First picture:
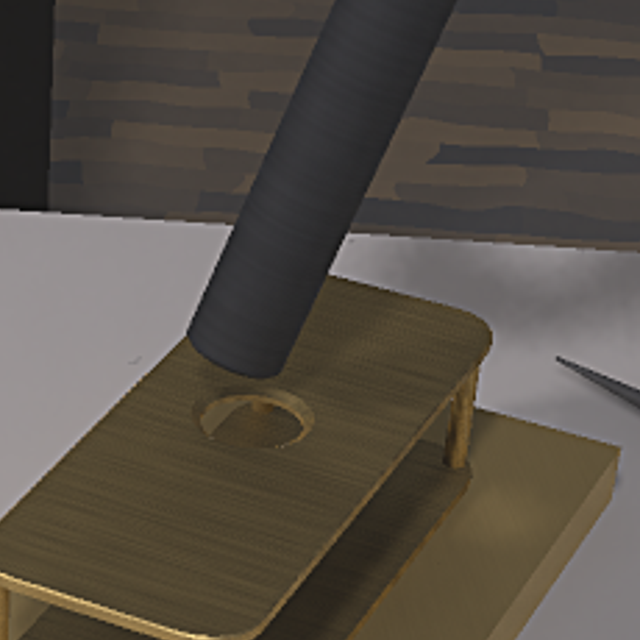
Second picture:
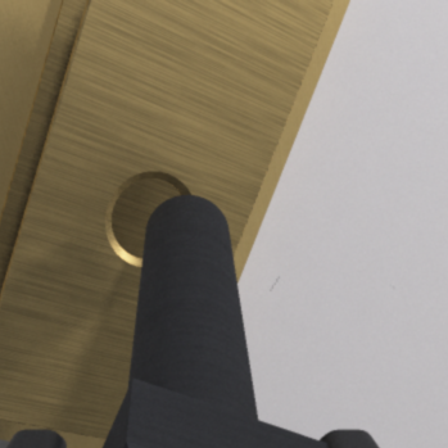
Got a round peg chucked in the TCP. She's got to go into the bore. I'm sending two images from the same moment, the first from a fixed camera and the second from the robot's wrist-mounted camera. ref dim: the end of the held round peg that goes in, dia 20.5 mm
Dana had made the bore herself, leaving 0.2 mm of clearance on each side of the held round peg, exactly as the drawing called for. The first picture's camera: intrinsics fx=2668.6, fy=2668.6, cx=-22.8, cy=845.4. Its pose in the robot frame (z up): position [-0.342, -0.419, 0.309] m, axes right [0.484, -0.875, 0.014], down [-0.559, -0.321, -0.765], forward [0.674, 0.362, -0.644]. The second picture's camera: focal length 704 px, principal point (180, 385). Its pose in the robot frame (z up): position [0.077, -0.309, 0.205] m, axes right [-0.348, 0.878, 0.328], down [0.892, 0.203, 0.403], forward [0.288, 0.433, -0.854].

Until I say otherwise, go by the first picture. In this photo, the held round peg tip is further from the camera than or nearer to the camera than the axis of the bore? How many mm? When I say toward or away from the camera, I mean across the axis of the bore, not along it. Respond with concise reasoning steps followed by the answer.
The first picture: tip at (231, 355), bore at (252, 416)
The second picture: tip at (187, 234), bore at (152, 220)
Let g be the gap along the axis, d the offset away from the first picture's camera, and s the offset to the right in the first picture
s ≈ -5.1 mm
In the first picture it looks 11.5 mm out along the axis: 0.86 g + 0.51 d = 11.5
In the second picture it looks -2.2 mm across the axis (down is positive): 0.8 d + 0.6 s = -2.2
Solving: g = 12.7 mm, d = 1.1 mm
Final answer: 1.1 mm further
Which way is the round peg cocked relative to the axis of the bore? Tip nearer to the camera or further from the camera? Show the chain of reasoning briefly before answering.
If it were straight, the round peg would be seen about 61° from end-on
It's seen about 70° from end-on
Its rear end leans 70 - 61 = 9° further from the camera, so its tip points nearer to the camera
Final answer: nearer
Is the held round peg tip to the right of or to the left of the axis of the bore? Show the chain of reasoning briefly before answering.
Tip at (231, 355), bore at (252, 416)
Gap along the axis ≈ 12.7 mm
Pushed straight in, it lands at (227, 411)
Its miss has a component of 25.6 px to the left
Scale that way ≈ 4.99 px/mm
Offset = 25.6 / 4.99 = 5.1 mm
Final answer: left
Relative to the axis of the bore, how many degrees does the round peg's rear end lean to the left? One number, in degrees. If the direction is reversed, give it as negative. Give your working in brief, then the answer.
Tip at (231, 355)
50 mm back along its center line: (338, 124)
If it were straight, that would be at (252, 118)
The difference has a component of 87.2 px to the right
At about 5.36 px/mm, that's 87.2 / 5.36 = 16.3 mm
Its rear end leans asin(16.3 / 50) = 19° that way, so its tip points to the left
Final answer: -19
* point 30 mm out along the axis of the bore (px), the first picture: (264, 281)
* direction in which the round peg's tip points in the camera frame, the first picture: [-0.35, 0.78, 0.52]
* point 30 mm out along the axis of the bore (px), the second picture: (191, 248)
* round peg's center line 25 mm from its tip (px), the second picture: (188, 277)
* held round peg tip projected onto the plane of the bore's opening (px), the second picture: (170, 223)
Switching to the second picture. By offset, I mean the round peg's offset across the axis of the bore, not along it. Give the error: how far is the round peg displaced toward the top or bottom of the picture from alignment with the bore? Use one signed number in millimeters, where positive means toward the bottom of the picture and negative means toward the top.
+1.1 mm
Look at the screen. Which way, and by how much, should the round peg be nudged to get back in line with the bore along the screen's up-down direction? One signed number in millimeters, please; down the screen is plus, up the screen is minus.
-1.1 mm
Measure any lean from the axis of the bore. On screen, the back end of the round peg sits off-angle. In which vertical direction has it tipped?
Down
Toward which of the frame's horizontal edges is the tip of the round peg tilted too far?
Toward the top edge
